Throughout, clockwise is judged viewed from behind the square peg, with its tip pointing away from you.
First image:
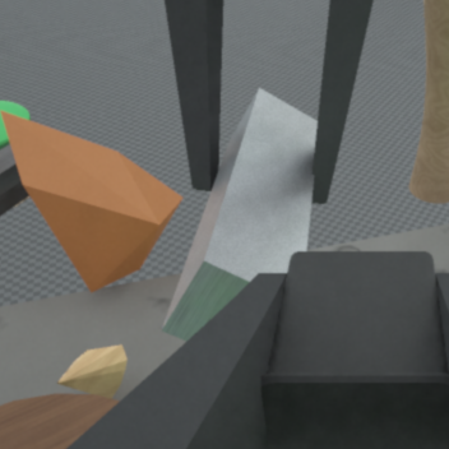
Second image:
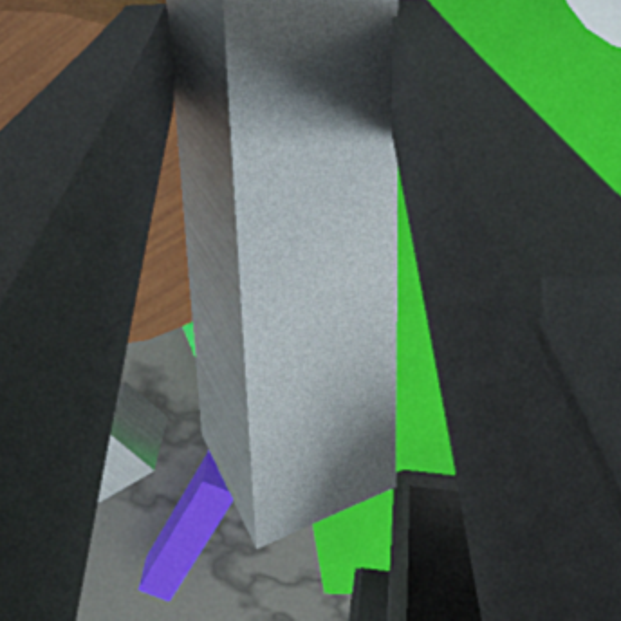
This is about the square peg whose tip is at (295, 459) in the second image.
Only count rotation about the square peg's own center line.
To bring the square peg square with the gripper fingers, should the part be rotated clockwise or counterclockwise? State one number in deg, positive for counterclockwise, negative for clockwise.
-25

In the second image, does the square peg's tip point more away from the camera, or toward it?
Away
